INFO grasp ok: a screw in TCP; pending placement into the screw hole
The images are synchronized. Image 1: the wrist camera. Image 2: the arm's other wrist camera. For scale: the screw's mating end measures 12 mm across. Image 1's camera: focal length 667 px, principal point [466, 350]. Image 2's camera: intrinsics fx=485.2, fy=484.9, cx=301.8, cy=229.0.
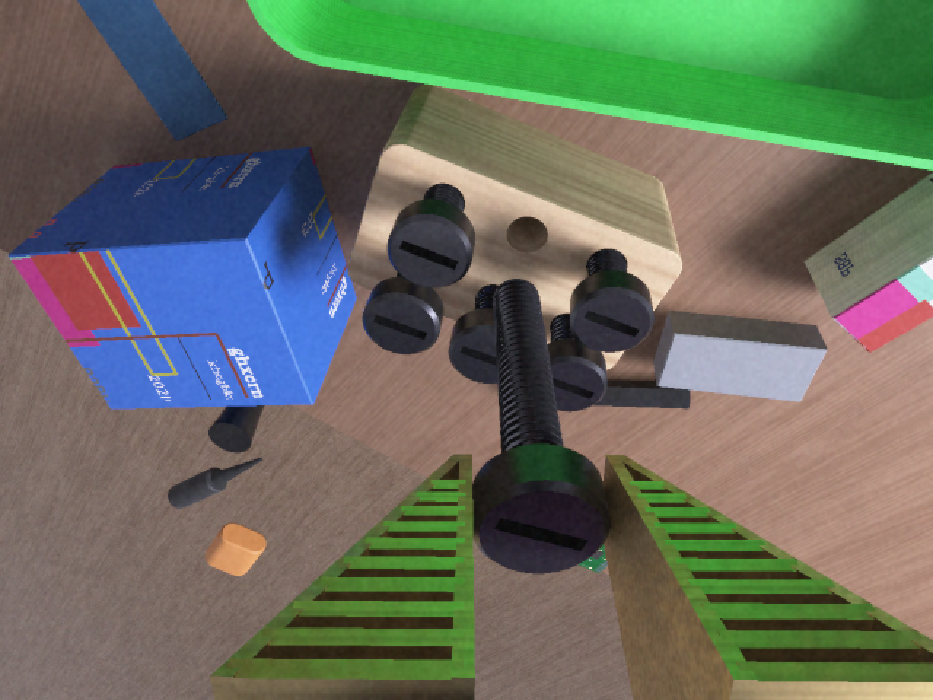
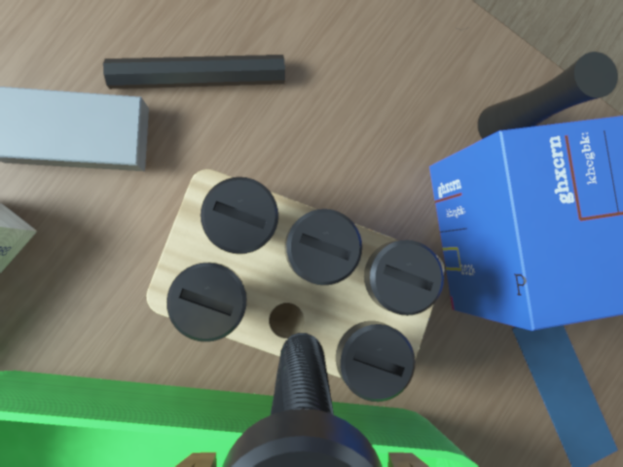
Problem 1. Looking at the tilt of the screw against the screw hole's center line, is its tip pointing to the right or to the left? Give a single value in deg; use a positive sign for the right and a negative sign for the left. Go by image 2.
6

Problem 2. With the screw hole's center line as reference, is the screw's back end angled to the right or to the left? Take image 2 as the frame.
Left

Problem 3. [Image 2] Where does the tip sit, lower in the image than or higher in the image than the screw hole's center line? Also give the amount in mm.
Lower, 4.0 mm

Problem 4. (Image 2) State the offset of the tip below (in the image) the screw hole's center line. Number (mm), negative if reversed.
4.0

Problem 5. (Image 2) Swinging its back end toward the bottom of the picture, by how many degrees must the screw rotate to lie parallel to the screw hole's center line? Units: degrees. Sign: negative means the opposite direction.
-5

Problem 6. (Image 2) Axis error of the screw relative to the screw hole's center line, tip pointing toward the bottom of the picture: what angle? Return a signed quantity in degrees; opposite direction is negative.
-5

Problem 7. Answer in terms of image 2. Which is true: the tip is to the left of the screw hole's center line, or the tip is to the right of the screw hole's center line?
Right

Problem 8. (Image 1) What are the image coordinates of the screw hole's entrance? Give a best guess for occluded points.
[527, 234]

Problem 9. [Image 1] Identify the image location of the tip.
[516, 297]

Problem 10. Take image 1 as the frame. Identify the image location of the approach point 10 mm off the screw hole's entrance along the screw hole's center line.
[525, 252]

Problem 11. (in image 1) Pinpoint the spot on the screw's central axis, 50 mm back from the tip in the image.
[530, 431]

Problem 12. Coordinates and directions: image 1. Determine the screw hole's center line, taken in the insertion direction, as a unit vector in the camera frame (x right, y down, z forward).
[0.11, -0.64, 0.76]

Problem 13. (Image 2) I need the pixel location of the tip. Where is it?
[302, 353]

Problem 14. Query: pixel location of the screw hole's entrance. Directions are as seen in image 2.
[286, 320]

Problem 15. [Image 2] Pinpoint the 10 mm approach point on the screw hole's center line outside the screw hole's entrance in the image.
[288, 324]

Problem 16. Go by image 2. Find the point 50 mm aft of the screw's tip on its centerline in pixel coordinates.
[302, 439]

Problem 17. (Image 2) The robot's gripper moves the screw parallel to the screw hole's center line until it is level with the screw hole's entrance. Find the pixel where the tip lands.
[290, 332]

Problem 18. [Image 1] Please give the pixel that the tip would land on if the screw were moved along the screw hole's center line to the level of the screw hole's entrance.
[523, 222]
